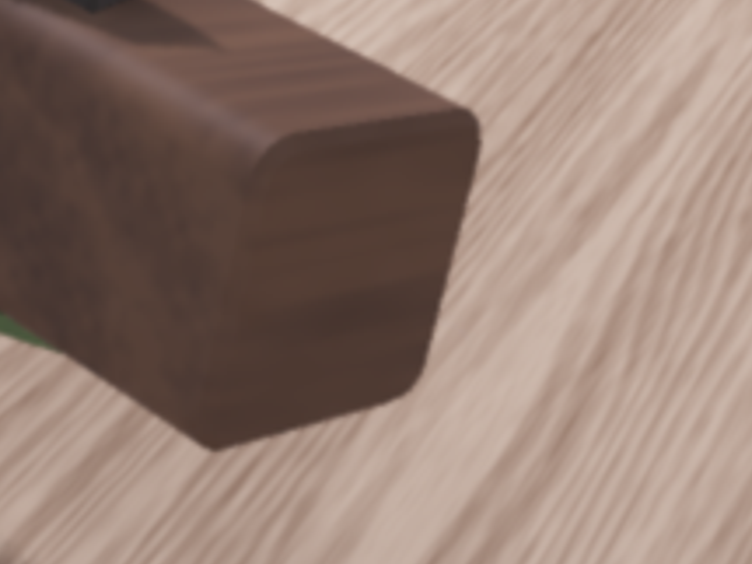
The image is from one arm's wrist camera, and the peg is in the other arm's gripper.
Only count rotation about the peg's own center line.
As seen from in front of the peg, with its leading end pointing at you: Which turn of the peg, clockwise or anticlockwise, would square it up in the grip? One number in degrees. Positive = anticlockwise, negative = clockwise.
16.2
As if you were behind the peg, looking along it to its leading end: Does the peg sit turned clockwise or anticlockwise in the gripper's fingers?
anticlockwise
